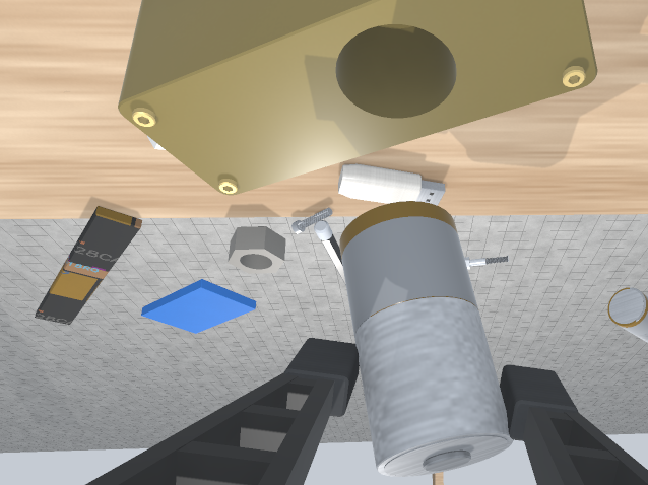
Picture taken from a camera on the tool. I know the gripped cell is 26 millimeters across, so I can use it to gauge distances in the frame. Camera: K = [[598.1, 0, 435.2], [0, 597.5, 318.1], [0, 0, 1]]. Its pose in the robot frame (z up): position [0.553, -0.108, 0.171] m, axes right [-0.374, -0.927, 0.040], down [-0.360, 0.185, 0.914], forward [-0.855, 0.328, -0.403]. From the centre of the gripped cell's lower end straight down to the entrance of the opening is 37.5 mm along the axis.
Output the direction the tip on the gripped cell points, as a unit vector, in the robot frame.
[0.02, 0.17, -0.98]

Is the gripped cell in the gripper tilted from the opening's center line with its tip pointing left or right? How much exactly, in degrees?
left, 10°

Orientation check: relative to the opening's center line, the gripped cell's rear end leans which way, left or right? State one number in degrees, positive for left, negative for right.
-10

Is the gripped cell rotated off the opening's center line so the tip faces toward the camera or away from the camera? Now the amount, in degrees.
away, 3°

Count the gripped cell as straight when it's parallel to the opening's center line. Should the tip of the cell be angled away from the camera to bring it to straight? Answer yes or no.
no

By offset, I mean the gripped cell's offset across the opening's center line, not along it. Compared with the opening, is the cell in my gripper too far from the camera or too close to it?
It's too far from the camera.

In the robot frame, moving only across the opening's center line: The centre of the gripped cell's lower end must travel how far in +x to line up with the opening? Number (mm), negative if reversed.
8.9

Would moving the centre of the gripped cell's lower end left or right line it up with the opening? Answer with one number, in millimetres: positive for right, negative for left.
0.3

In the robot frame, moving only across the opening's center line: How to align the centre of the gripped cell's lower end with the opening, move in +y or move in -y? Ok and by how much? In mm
-y, 4.4 mm

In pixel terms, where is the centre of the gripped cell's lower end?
(397, 237)

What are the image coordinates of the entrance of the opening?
(396, 75)

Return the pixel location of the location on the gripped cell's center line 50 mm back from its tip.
(446, 457)

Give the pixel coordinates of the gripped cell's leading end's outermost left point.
(339, 245)

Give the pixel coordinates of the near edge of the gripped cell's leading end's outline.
(396, 200)

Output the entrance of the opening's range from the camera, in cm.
15.0 cm

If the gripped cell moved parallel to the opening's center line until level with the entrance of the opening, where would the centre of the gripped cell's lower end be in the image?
(395, 106)
